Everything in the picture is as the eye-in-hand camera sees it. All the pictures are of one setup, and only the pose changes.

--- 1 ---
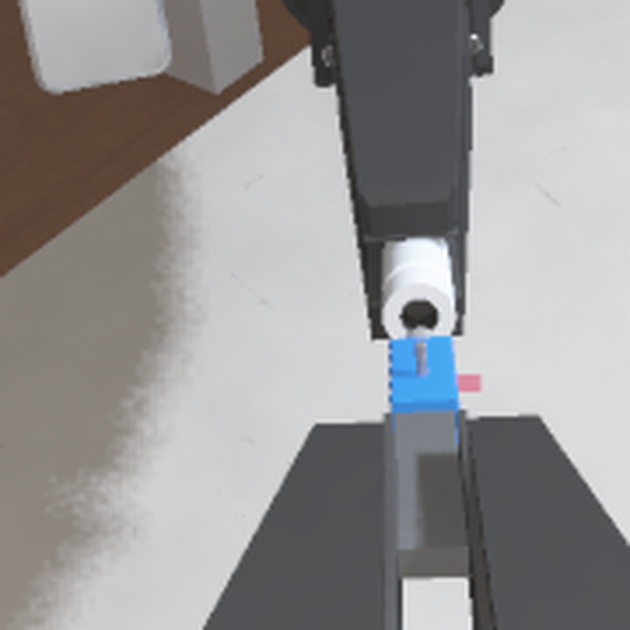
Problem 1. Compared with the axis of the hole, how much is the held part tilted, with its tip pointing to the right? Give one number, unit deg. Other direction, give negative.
0

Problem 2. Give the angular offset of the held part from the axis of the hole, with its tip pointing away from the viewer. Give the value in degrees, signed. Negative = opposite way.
0

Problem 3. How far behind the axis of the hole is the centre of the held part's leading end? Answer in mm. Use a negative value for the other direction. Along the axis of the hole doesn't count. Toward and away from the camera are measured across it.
0.0
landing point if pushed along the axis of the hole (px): (419, 317)
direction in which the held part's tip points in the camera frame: [0.06, -0.26, 0.96]
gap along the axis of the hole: 7.9 mm

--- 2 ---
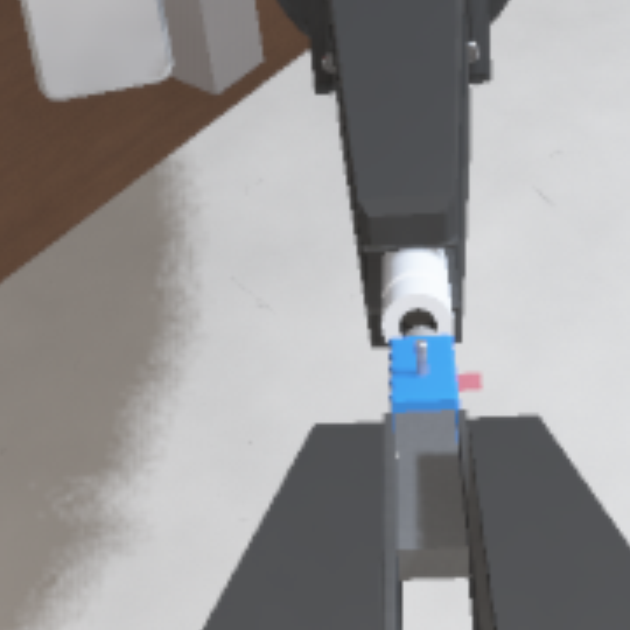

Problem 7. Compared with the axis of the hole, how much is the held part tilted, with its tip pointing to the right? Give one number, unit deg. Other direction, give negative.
0

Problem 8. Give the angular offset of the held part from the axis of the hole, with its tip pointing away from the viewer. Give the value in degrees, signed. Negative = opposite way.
0

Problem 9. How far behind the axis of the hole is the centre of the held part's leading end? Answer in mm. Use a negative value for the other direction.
-2.7
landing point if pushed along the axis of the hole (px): (419, 307)
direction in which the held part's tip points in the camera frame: [0.06, -0.27, 0.96]
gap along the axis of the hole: 10.5 mm

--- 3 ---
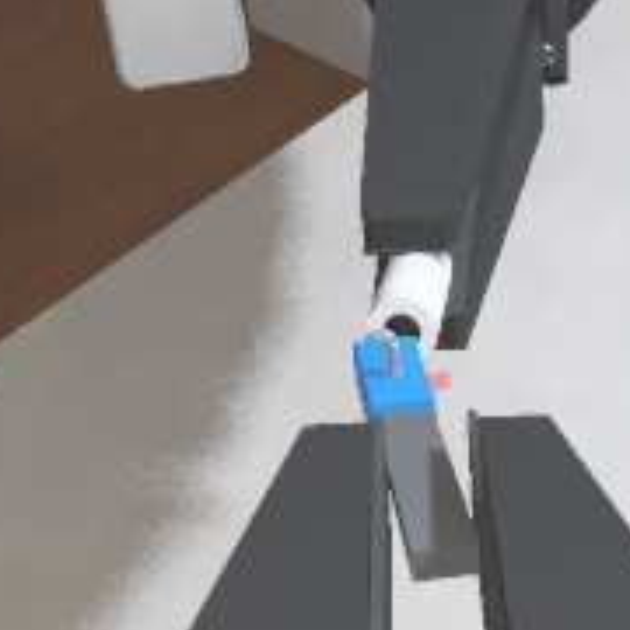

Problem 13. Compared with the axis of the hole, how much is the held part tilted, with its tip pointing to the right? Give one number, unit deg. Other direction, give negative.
-15

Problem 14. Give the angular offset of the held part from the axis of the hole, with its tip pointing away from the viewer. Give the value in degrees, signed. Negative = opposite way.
5

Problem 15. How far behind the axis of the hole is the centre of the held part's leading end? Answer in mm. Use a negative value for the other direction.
-2.9
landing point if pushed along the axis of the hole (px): (392, 307)
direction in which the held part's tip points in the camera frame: [-0.08, -0.26, 0.96]
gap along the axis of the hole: 11.1 mm

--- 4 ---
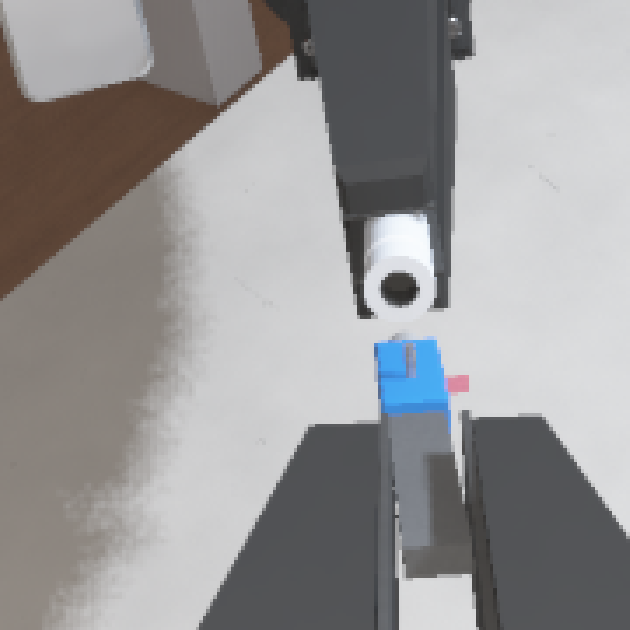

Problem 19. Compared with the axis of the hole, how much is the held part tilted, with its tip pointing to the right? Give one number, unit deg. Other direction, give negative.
-2

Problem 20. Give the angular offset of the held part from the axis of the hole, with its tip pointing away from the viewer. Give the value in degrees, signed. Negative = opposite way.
0

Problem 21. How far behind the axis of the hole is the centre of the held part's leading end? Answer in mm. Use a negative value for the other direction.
3.6
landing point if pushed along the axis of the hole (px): (402, 315)
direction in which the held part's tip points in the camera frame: [0.00, -0.25, 0.97]
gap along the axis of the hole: 9.5 mm

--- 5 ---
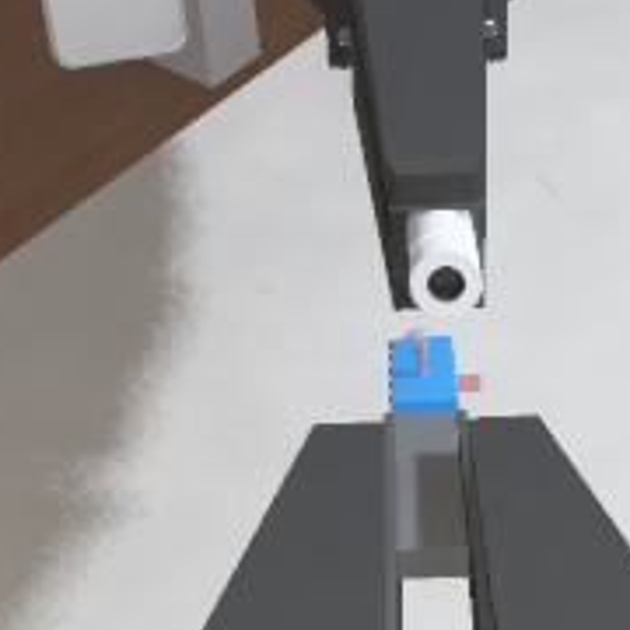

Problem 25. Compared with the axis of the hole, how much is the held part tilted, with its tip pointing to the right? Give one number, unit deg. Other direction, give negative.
0

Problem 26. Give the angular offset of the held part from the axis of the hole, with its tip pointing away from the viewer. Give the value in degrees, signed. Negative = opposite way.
0

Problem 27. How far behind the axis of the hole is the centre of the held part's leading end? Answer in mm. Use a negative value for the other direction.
3.1
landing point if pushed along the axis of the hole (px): (418, 308)
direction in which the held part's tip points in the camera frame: [0.06, -0.26, 0.96]
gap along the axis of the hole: 10.4 mm

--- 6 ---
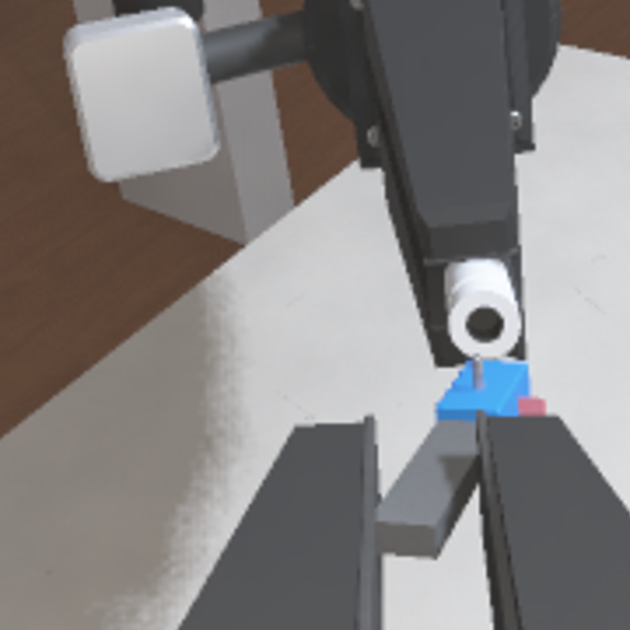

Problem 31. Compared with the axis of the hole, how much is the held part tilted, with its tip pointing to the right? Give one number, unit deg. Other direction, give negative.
16

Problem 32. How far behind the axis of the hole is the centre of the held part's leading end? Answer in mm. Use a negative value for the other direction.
2.5
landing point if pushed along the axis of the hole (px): (499, 340)
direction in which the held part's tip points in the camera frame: [0.34, -0.15, 0.93]
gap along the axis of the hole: 12.3 mm

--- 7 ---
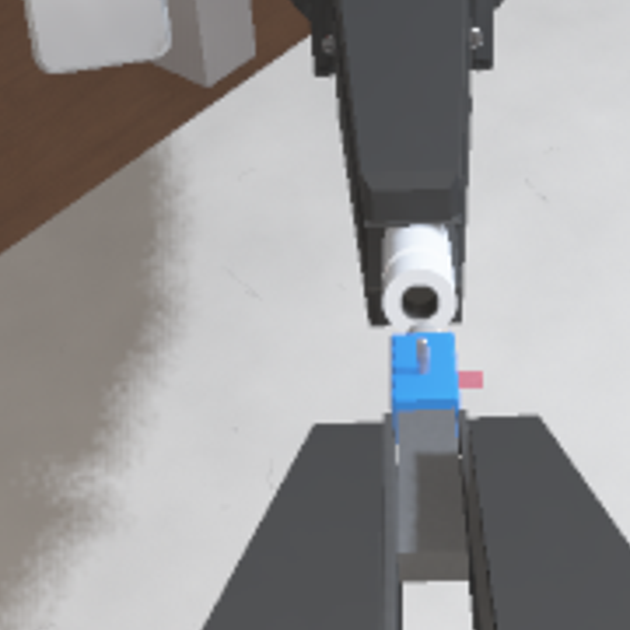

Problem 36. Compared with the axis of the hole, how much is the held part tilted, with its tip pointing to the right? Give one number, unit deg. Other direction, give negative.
0

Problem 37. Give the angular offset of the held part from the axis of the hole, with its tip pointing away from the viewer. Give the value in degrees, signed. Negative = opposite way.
-1

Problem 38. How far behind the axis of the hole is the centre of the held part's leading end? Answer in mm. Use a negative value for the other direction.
1.3
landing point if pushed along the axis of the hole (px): (421, 311)
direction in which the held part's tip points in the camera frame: [0.06, -0.29, 0.96]
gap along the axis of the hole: 7.8 mm

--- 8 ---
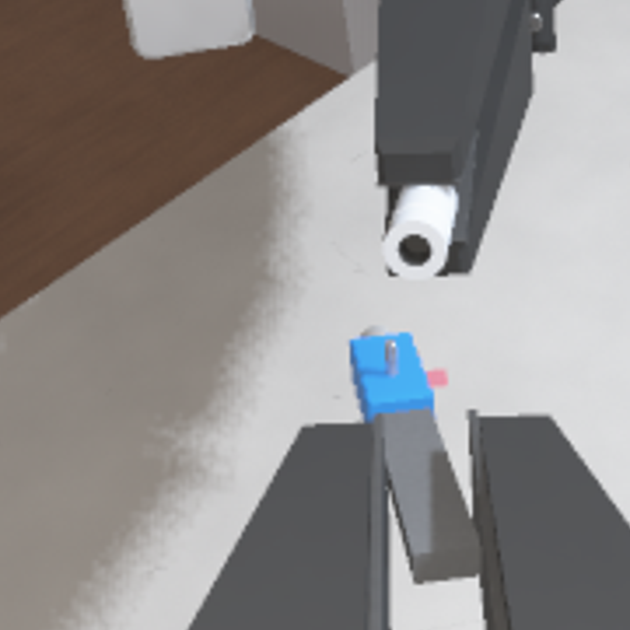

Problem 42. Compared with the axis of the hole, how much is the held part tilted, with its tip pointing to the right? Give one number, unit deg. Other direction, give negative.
-15

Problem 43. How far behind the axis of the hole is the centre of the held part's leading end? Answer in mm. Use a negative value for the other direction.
-0.4
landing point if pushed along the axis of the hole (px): (404, 244)
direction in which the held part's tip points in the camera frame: [-0.09, -0.28, 0.96]
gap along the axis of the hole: 32.9 mm
